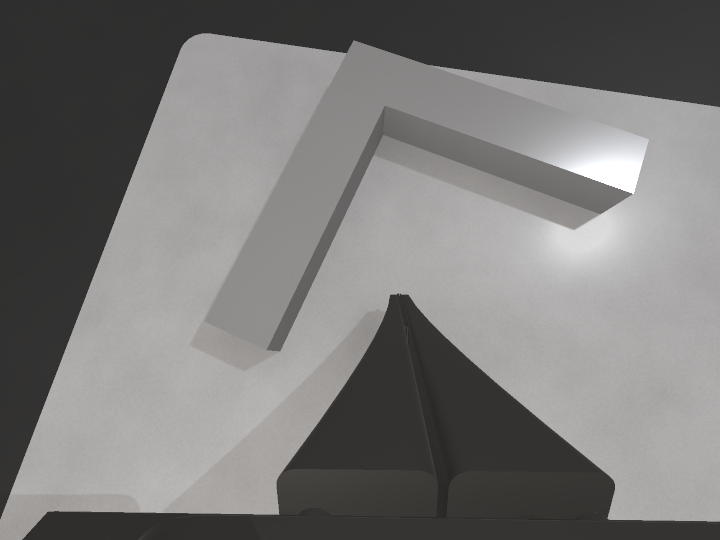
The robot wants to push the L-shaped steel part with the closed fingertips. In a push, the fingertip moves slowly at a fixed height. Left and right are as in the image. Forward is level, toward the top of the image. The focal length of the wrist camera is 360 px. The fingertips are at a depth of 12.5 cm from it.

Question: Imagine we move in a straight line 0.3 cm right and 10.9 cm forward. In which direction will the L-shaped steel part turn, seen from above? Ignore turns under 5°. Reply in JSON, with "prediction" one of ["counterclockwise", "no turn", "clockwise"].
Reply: {"prediction": "no turn"}

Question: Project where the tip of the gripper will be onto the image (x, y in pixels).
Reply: (399, 57)

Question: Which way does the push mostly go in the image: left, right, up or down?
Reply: up

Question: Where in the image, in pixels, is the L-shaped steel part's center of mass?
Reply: (400, 166)

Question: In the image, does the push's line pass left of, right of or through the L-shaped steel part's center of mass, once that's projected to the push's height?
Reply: Through it
